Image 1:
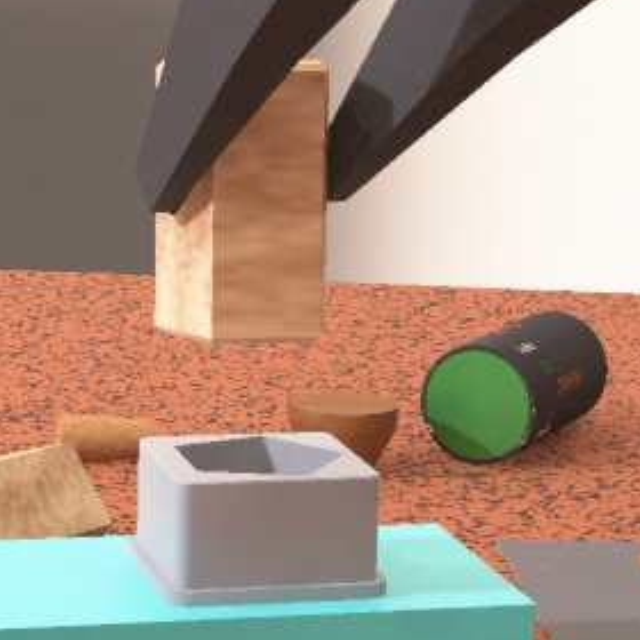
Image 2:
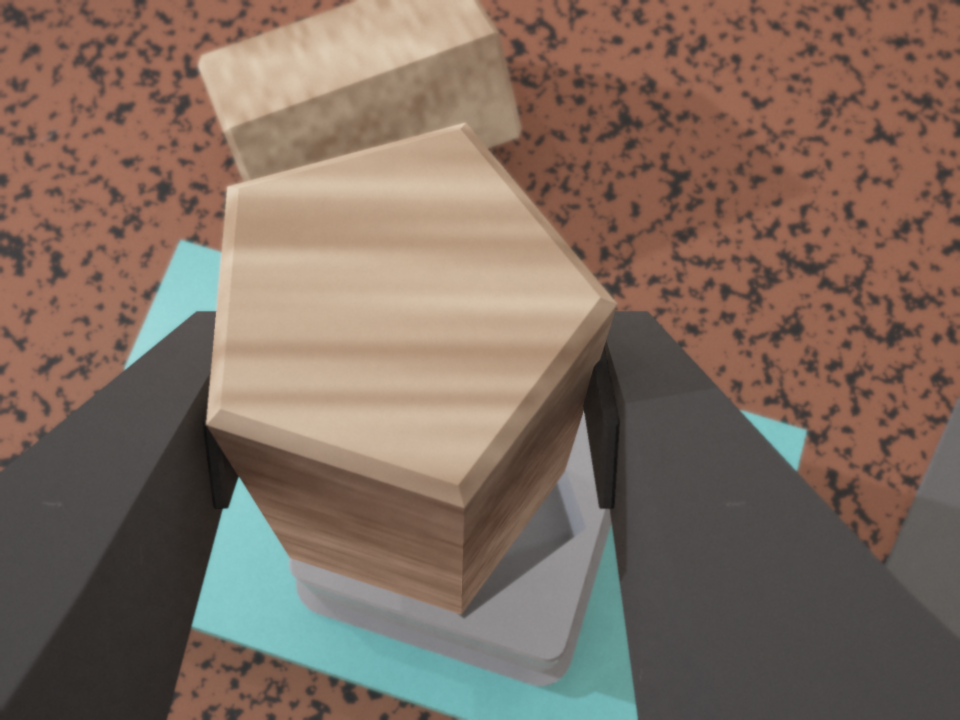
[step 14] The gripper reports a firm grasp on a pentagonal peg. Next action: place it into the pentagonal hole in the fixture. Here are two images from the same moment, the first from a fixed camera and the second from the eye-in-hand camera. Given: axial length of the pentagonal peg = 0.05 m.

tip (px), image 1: (246, 334)
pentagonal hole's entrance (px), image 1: (257, 456)
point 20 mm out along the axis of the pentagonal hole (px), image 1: (260, 353)
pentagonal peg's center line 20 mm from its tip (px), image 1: (248, 227)
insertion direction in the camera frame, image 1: [-0.03, 0.97, 0.26]
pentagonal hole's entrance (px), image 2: (464, 489)
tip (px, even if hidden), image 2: (416, 473)
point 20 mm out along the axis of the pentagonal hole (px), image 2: (462, 455)
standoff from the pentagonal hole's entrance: 24.8 mm
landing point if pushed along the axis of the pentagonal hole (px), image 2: (425, 513)
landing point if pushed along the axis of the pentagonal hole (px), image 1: (243, 462)
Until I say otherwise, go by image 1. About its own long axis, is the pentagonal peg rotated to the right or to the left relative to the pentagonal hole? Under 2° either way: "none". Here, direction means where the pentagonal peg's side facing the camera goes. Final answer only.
right
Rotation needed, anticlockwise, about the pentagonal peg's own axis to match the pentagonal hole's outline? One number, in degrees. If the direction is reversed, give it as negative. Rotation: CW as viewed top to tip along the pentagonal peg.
-17.9
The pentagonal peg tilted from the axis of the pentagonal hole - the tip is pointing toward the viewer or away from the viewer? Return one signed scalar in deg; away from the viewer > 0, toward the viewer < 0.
-3.3
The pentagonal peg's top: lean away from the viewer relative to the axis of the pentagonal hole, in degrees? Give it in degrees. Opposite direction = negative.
3.3
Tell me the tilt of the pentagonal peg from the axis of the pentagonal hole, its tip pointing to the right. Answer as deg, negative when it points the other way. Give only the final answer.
0.8
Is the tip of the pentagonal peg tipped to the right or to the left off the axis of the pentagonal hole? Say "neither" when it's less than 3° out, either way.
neither
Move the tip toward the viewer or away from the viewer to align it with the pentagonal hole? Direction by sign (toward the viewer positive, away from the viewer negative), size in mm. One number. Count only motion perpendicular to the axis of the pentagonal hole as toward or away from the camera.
-5.8
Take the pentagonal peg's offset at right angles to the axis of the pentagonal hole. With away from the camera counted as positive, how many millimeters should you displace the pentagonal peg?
5.8 mm
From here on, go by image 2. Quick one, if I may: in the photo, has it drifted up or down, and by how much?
Down, 3.4 mm
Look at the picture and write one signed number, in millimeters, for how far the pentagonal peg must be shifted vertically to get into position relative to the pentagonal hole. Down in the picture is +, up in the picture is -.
-3.4 mm
